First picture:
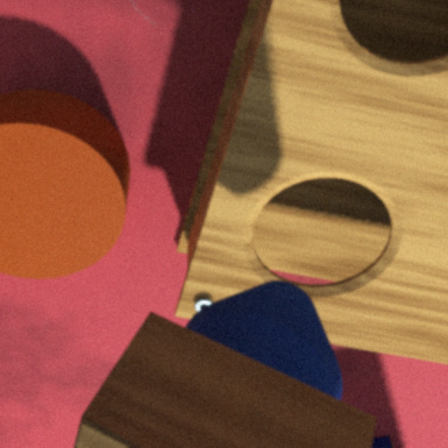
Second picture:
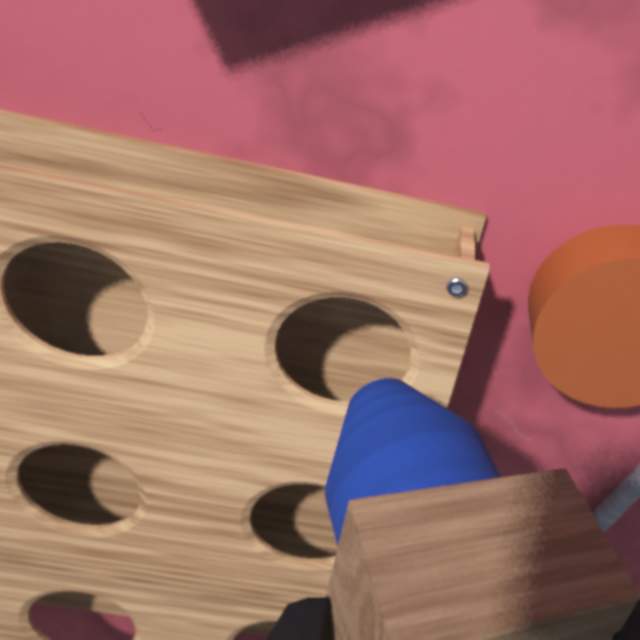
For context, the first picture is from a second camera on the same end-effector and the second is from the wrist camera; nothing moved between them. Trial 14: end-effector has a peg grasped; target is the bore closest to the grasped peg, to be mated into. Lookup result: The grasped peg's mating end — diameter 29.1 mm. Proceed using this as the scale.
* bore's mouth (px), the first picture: [322, 238]
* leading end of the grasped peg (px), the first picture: [283, 308]
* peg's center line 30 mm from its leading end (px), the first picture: [237, 420]
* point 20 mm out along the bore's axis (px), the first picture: [338, 305]
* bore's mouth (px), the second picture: [342, 356]
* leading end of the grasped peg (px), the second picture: [380, 402]
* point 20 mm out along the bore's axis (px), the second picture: [328, 422]
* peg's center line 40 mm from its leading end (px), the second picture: [450, 589]
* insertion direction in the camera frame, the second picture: [0.00, -0.50, 0.87]
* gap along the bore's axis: 17.7 mm
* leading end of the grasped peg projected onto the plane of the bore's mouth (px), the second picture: [387, 345]
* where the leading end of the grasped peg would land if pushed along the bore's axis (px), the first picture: [274, 249]
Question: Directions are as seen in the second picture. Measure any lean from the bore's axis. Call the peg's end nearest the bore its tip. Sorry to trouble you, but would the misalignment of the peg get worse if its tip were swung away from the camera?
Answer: No
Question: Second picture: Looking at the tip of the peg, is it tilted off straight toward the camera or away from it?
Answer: Toward
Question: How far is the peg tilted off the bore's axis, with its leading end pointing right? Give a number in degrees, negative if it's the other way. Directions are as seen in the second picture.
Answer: -21
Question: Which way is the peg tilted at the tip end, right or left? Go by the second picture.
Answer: Left
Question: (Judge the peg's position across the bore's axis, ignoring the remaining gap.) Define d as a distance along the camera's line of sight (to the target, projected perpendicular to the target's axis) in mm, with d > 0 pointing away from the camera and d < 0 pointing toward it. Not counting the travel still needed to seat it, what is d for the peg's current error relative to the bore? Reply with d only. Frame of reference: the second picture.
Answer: -4.9
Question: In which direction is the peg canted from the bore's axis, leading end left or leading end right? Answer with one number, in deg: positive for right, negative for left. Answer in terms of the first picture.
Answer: 19
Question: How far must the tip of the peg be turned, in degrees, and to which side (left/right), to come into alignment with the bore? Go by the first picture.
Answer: 19 degrees, left
